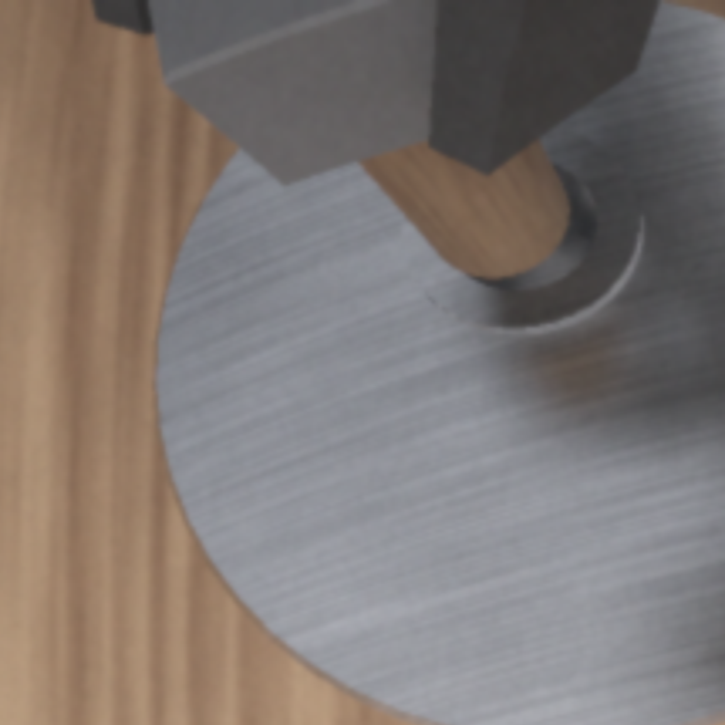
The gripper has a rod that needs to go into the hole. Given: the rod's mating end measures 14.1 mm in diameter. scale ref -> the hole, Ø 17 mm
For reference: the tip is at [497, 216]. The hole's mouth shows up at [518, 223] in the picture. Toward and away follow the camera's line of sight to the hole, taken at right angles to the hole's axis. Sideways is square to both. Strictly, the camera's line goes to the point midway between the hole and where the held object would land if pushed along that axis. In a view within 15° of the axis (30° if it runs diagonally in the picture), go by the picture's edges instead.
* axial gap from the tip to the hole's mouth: 14 mm
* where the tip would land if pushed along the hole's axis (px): [522, 258]
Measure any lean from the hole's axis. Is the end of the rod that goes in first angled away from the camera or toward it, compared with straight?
toward
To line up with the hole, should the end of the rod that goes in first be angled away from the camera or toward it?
away
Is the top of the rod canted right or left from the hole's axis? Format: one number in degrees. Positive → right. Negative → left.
-1
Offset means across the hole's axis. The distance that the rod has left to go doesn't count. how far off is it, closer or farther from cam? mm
closer, 4 mm
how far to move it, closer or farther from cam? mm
farther, 4 mm
